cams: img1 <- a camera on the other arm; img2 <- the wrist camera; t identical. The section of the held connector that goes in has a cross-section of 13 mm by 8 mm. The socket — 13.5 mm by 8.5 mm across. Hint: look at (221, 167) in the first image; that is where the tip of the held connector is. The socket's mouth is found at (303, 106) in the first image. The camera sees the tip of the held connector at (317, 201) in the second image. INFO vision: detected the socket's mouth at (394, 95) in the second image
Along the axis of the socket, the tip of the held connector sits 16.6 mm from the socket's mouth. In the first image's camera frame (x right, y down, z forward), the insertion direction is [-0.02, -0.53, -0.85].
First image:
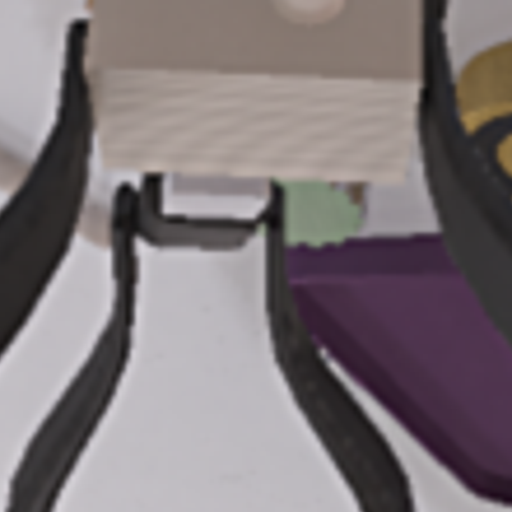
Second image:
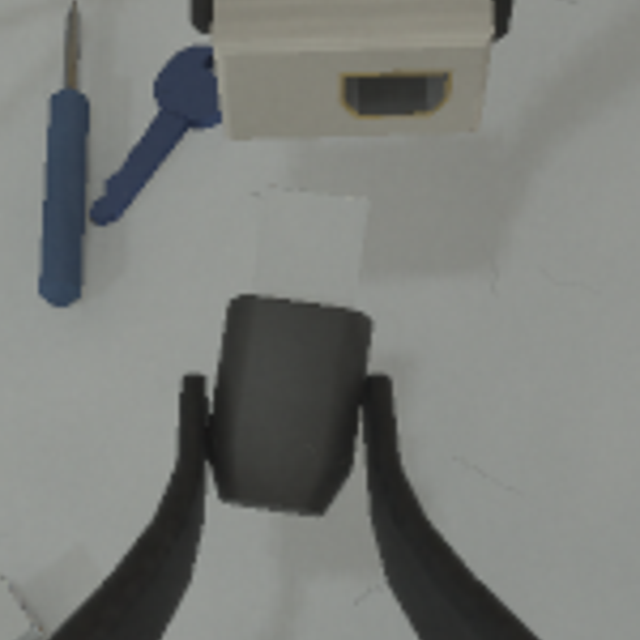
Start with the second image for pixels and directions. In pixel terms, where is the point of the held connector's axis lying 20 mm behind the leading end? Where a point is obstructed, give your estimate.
(295, 351)
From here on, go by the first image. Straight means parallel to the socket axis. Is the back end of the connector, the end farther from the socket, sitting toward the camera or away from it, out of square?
Away from it
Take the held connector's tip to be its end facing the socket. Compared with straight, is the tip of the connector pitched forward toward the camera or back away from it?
The tip is pitched forward toward the camera.
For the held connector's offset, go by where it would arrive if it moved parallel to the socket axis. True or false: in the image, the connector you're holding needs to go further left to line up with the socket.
False
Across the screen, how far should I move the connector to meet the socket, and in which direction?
11 mm to the right
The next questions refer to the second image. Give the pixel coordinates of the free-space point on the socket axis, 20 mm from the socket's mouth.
(400, 222)
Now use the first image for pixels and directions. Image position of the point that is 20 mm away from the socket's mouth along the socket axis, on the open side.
(300, 181)
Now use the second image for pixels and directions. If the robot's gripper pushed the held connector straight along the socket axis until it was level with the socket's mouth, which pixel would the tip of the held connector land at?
(315, 96)
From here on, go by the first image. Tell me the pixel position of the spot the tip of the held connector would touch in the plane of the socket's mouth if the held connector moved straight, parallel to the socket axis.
(218, 104)
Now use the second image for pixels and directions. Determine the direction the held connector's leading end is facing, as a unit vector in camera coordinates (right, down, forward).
[0.15, -0.98, 0.15]
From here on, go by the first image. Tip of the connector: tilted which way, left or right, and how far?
8° to the right
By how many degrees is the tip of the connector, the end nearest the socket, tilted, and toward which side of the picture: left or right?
8° to the right
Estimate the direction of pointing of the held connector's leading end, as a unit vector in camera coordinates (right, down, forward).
[0.12, -0.28, -0.95]
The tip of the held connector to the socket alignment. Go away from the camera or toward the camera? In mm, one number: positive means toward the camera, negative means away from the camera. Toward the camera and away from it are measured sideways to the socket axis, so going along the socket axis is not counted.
0
